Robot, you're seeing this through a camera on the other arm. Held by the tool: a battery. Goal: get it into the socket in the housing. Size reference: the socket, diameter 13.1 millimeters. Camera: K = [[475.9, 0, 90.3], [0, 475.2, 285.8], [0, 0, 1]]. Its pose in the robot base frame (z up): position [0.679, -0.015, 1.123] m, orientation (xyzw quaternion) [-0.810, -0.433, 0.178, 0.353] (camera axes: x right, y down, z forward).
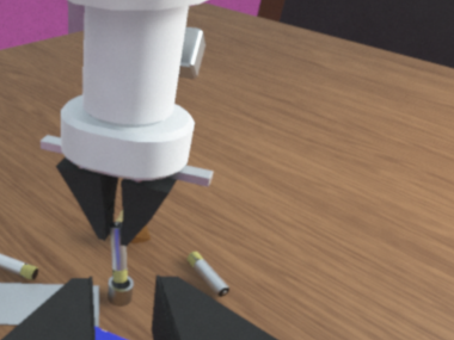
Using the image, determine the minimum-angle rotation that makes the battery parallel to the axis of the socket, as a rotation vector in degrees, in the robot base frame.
[0, 10, 0]
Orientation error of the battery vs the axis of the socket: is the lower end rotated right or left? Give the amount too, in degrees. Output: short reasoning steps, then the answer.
Lower end at [120, 279]
30 mm back along its center line: [118, 242]
If it were straight, that would be at [122, 246]
The difference has a component of 4.9 px left
At about 1.47 px/mm, that's 4.9 / 1.47 = 3.3 mm
Its top leans asin(3.3 / 30) = 6° that way, so its lower end points right
Answer: 6 deg right
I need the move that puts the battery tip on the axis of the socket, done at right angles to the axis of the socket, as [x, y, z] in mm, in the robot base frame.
[1.8, -0.4, 0.0]
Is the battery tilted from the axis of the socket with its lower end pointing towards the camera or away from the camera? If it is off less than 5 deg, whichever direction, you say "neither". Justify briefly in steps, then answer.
If it were straight, the battery would be seen about 48° from end-on
It's seen about 56° from end-on
Its top leans 56 - 48 = 8° away from the camera, so its lower end points towards the camera
Answer: towards
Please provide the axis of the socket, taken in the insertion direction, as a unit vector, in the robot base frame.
[0.00, 0.00, -1.00]
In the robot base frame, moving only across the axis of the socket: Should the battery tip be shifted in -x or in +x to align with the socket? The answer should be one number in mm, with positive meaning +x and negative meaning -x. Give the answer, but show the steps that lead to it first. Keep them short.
Move right ≈ 0.8 mm, along [0.64, 0.77, 0.00]
Move away from the camera ≈ -1.6 mm, along [-0.77, 0.64, 0.00]
x: 0.8 × 0.64 + -1.6 × -0.77 = 1.7 mm
Answer: 1.7
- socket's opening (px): [120, 282]
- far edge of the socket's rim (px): [121, 276]
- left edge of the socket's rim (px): [111, 282]
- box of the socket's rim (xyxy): [111, 276, 130, 289]
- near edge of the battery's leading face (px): [119, 283]
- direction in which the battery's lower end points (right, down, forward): [0.08, 0.82, 0.57]
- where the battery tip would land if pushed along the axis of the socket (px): [119, 281]
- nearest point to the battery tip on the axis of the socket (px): [121, 280]
